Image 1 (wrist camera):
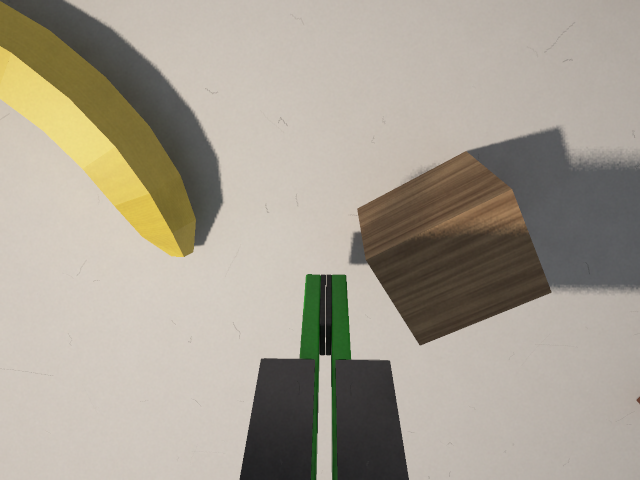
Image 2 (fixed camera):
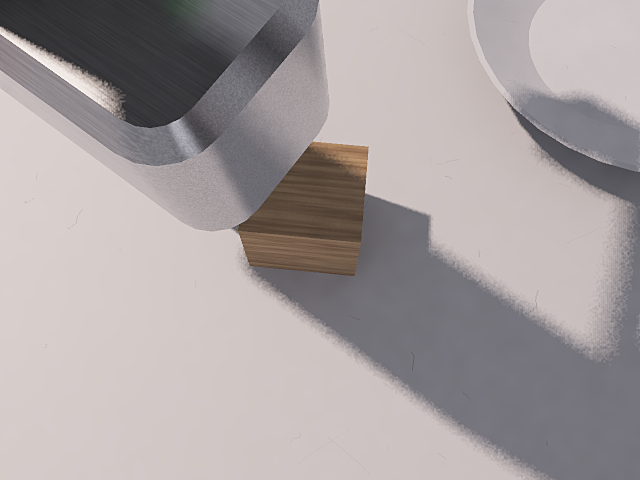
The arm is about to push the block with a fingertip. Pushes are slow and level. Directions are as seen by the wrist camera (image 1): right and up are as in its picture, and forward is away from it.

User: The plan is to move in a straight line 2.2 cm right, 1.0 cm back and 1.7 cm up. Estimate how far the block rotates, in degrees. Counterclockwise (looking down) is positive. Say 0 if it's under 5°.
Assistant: -20
